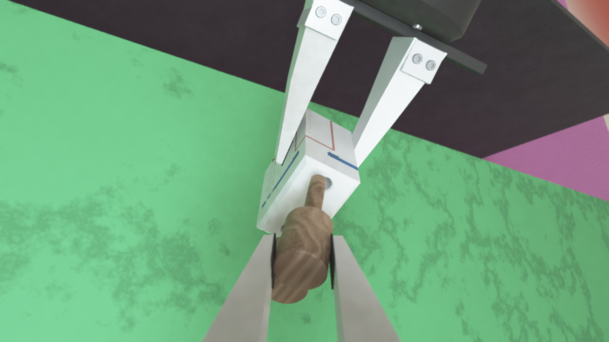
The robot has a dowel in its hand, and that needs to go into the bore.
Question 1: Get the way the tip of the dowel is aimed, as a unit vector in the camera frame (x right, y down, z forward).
[0.14, -0.53, 0.84]

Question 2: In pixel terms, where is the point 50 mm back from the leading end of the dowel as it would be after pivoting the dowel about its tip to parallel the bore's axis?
[321, 261]

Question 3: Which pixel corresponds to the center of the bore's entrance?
[323, 184]

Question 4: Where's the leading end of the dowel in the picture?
[318, 181]

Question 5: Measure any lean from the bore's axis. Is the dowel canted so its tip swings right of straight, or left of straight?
Right

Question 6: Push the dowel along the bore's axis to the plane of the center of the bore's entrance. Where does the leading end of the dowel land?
[318, 173]

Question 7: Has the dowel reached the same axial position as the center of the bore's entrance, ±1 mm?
No

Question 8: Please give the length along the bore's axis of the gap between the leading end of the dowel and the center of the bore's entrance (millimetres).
6.8 mm

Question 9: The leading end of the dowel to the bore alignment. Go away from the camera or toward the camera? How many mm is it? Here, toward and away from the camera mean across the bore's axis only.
Away, 6.8 mm

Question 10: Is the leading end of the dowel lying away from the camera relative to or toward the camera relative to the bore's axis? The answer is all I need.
Toward

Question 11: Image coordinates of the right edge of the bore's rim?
[331, 184]
